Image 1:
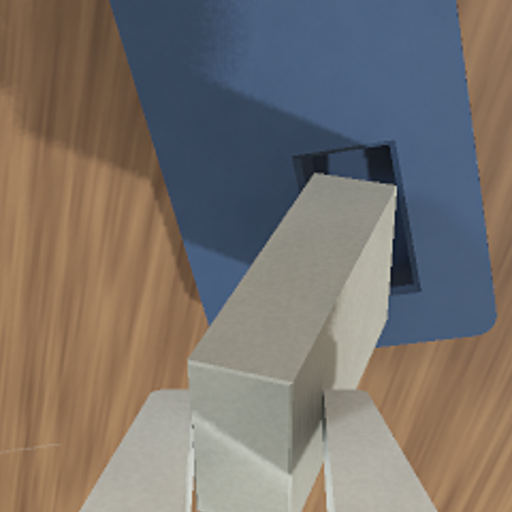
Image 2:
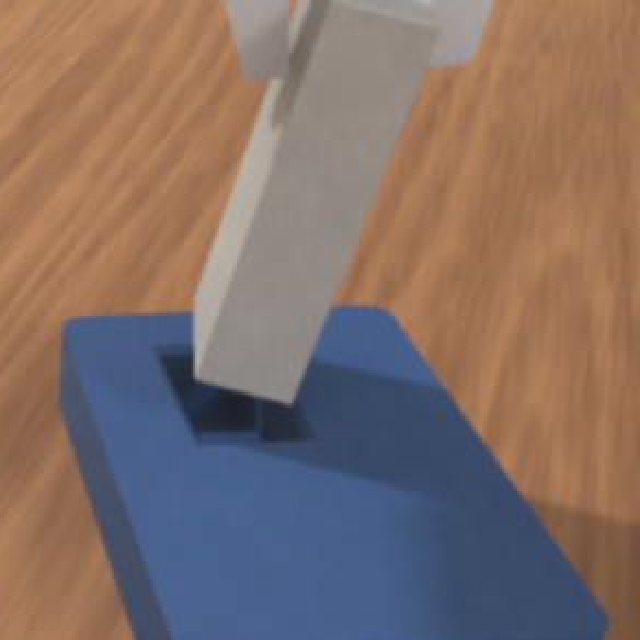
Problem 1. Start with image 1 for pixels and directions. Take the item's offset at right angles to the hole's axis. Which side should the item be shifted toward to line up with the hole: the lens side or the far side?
the lens side

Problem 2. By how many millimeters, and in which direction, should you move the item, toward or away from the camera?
0.8 mm toward the camera

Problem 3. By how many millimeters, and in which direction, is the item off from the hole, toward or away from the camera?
0.8 mm away from the camera

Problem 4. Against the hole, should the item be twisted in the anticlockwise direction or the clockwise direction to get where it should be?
anticlockwise

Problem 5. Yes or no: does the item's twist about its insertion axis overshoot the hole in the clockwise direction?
Yes

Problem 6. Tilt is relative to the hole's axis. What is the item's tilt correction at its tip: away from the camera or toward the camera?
The tip needs 2° away from the camera.

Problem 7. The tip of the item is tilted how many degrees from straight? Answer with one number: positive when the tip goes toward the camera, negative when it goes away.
+2°

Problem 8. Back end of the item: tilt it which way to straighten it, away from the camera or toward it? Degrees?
Toward the camera, 2°

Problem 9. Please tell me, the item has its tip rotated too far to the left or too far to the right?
Too far to the right.

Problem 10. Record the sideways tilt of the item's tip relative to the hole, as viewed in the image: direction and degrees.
Right, 12°

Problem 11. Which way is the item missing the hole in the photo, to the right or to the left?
It's missing it to the left.
